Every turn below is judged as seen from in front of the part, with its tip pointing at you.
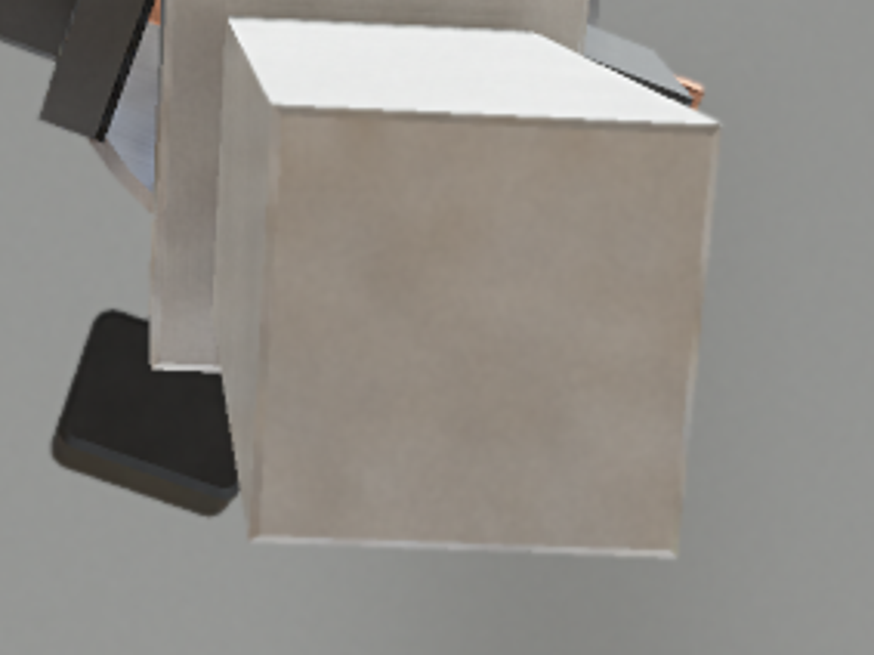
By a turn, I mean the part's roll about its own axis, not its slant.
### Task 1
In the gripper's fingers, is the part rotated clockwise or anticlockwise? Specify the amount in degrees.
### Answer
18° anticlockwise

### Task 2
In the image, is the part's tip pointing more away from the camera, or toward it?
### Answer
toward
